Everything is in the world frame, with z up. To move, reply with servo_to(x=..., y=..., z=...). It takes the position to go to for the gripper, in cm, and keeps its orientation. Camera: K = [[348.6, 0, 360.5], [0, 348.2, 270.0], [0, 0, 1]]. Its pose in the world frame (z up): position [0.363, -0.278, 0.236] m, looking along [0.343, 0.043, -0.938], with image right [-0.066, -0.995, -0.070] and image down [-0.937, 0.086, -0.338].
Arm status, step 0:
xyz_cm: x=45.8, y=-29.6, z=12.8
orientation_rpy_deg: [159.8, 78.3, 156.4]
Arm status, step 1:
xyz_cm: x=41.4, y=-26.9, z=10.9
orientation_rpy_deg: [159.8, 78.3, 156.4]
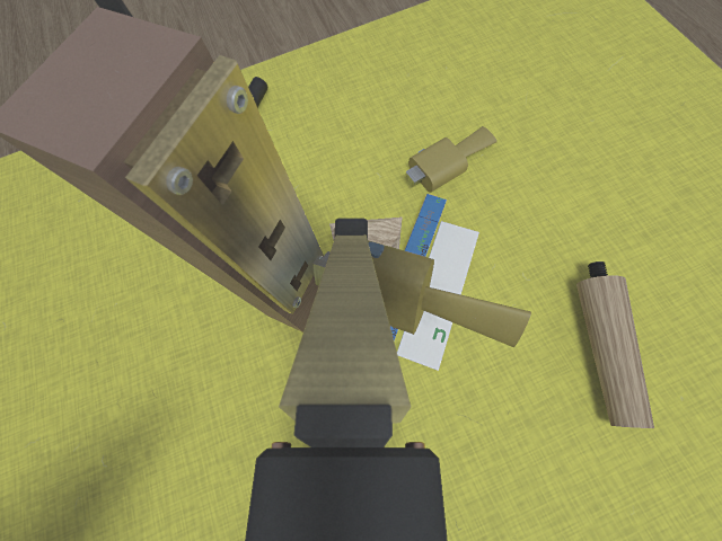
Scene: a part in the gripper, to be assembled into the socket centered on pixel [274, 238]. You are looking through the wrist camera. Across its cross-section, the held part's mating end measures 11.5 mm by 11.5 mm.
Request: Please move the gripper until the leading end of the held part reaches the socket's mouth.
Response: servo_to(x=41.8, y=-25.6, z=12.7)
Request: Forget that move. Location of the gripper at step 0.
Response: x=45.8, y=-29.6, z=12.8
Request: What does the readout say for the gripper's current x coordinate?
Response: 41.4 cm
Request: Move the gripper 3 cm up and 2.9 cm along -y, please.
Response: servo_to(x=41.4, y=-29.8, z=13.9)
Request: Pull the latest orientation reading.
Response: [159.8, 78.3, 156.4]
